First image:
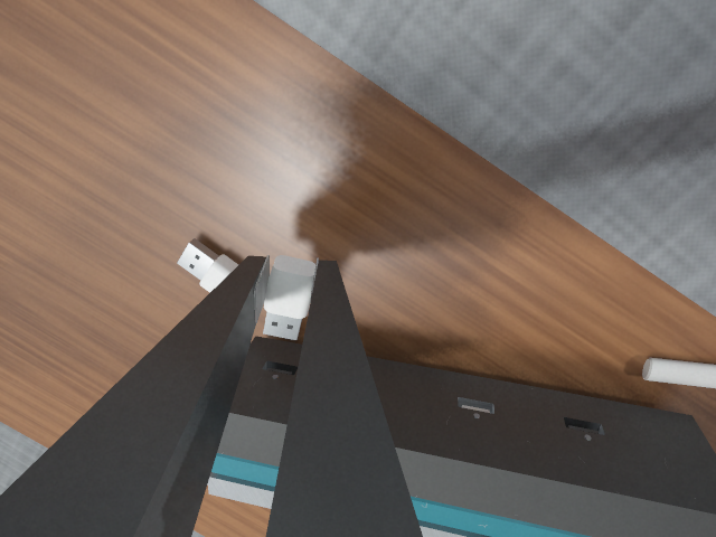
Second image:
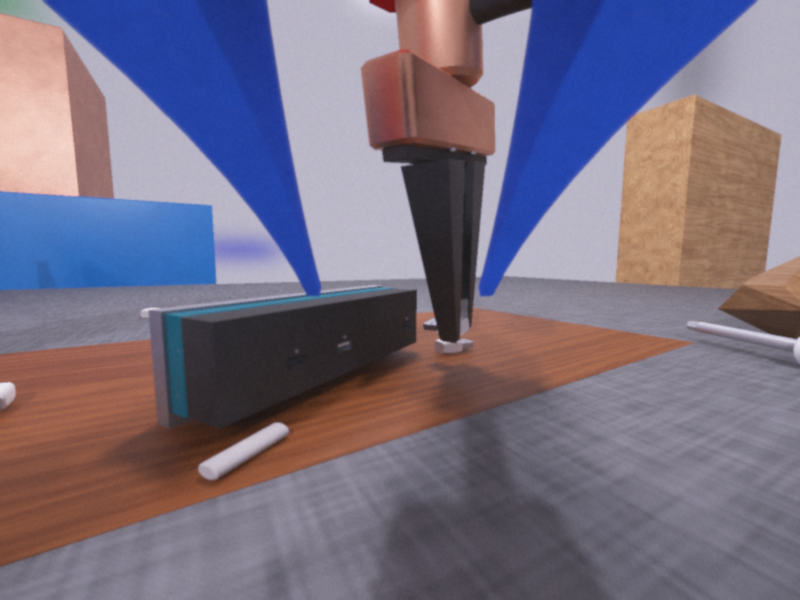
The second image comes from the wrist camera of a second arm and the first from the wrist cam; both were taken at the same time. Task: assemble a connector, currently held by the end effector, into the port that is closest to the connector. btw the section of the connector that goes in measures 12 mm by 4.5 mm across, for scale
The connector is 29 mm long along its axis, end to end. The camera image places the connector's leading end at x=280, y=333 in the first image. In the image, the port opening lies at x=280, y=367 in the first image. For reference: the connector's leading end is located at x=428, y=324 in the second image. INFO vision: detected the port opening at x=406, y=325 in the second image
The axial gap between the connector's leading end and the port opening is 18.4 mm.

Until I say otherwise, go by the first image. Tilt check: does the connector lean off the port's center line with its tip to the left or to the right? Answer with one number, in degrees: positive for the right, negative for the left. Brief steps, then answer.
Tip at x=280, y=333
20 mm back along its center line: x=290, y=288
If it were straight, that would be at x=280, y=283
The difference has a component of 9.9 px to the right
At about 3.08 px/mm, that's 9.9 / 3.08 = 3.2 mm
Its rear end leans asin(3.2 / 20) = 9° that way, so its tip points to the left
Final answer: -9
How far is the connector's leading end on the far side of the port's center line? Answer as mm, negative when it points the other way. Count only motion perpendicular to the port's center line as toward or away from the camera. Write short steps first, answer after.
The first image: tip at x=280, y=333, port at x=280, y=367
The second image: tip at x=428, y=324, port at x=406, y=325
Let g be the gap along the axis, d the offset away from the first image's camera, and s the offset to the right in the first image
s ≈ 0.4 mm
In the first image it looks 11.9 mm out along the axis: 0.77 g + 0.64 d = 11.9
In the second image it looks -2.8 mm across the axis (down is positive): 0.84 d + 0.54 s = -2.8
Solving: g = 18.4 mm, d = -3.6 mm
Final answer: -3.6
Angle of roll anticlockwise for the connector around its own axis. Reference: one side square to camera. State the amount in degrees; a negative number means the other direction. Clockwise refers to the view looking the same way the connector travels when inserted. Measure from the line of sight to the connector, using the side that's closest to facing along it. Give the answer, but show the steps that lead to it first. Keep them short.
Across its tip, its midline runs from x=263, y=329 to x=297, y=336
Square to the camera, that would run from x=263, y=330 to x=297, y=336
So it's rolled about 1° clockwise
Final answer: -1
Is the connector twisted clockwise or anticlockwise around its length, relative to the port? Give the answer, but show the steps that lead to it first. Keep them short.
Across its tip, its midline runs from x=263, y=329 to x=297, y=336
Matched to the port, that would run from x=264, y=327 to x=296, y=338
So it's rolled about 11° anticlockwise
Final answer: anticlockwise
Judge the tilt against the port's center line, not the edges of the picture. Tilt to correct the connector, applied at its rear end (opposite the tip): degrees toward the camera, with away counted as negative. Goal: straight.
-7°
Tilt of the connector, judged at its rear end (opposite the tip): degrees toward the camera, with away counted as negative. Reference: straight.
7°
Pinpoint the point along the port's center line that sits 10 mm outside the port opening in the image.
x=280, y=346
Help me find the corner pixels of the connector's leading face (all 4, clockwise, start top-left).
x=265, y=325, x=298, y=332, x=296, y=341, x=262, y=334
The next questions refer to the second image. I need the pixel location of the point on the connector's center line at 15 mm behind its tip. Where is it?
x=445, y=325
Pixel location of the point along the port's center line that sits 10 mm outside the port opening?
x=418, y=326
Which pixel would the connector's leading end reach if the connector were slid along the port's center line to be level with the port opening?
x=405, y=321
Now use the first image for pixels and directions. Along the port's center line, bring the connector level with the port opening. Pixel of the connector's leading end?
x=281, y=374
